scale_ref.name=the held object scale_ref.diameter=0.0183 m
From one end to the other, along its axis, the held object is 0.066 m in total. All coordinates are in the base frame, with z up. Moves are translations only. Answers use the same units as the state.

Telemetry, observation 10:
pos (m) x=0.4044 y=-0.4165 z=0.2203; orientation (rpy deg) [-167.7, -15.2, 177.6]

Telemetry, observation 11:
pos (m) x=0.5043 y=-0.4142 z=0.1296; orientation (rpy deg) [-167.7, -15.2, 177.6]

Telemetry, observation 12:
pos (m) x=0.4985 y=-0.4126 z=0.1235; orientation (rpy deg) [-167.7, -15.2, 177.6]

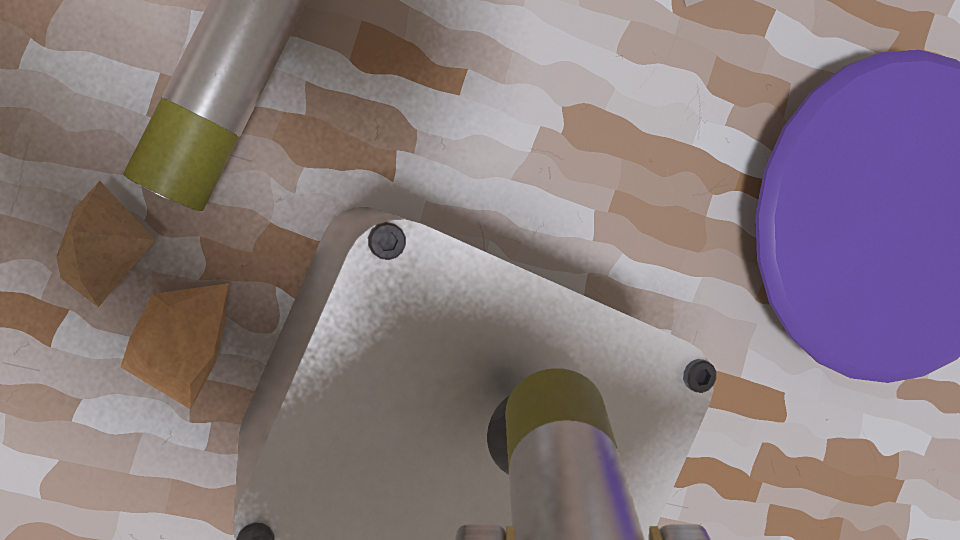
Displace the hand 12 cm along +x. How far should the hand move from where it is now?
x=0.1200 y=0.0000 z=0.0000
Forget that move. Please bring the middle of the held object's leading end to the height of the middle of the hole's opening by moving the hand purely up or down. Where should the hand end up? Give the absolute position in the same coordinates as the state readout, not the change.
x=0.4985 y=-0.4126 z=0.1116
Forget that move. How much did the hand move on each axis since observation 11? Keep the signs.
x=-0.0058 y=0.0016 z=-0.0061
